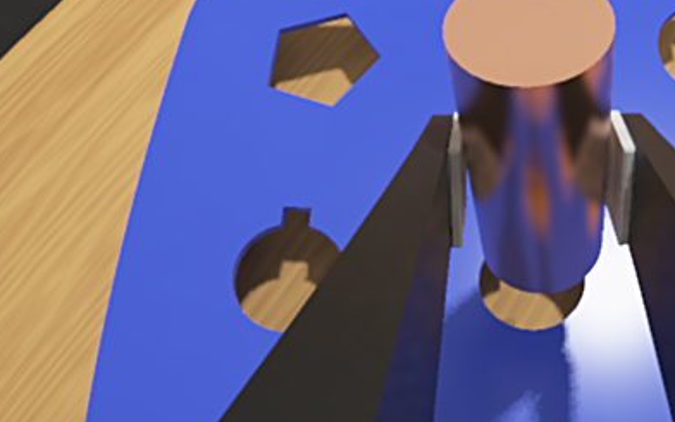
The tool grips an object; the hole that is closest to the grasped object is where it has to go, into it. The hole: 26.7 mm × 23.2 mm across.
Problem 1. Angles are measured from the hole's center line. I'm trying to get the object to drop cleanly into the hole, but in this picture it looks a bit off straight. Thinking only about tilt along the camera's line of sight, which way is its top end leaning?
Away from the camera
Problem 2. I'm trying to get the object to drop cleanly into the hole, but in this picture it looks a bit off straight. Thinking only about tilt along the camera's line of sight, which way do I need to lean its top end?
Toward the camera
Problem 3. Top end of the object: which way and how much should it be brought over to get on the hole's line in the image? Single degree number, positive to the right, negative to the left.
5°
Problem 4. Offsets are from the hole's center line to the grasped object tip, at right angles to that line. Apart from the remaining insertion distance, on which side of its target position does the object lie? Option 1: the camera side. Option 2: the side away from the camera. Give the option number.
1
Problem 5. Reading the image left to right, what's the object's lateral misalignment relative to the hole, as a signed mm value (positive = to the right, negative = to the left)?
+1.1 mm
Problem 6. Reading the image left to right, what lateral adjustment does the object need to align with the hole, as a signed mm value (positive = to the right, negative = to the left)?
-1.1 mm
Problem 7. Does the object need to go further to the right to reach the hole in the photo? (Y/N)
N
